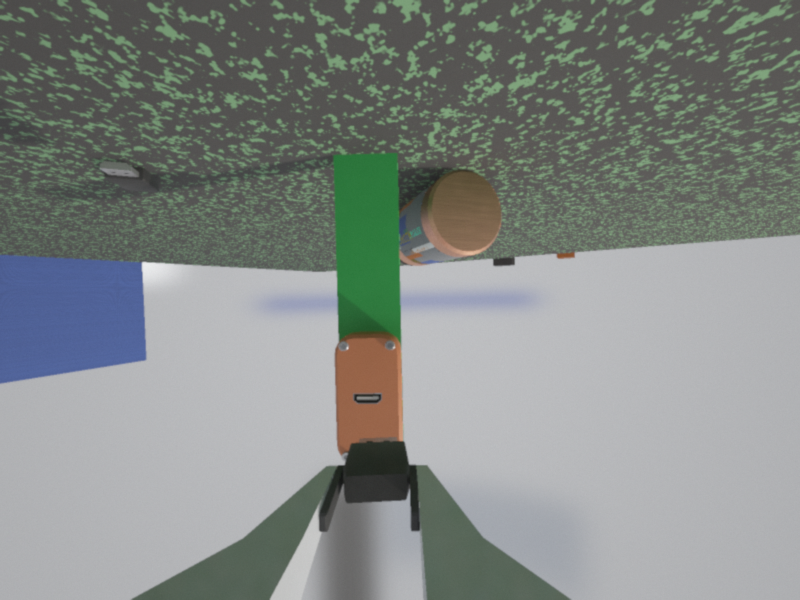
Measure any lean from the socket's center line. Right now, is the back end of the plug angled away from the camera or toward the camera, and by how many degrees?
Toward the camera, 8.6 degrees
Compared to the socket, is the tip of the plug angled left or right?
Left.
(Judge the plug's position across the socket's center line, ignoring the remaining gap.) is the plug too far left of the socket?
no
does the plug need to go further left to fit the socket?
yes
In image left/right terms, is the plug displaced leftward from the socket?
No
